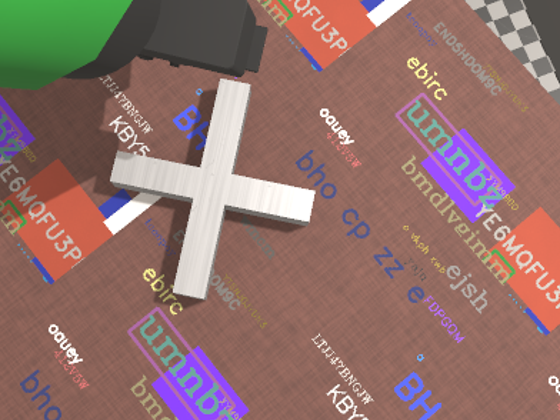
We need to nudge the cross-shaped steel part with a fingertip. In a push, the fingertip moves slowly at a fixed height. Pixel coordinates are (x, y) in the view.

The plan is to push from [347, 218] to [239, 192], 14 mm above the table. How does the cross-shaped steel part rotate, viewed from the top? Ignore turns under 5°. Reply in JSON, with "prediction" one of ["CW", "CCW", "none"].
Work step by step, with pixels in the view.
In the view, it goes mostly left.
The center of mass is at [213, 188].
The push's line passes through the center of mass.
Pushing left, through the center of mass, slides it with almost no turn.
Answer: {"prediction": "none"}
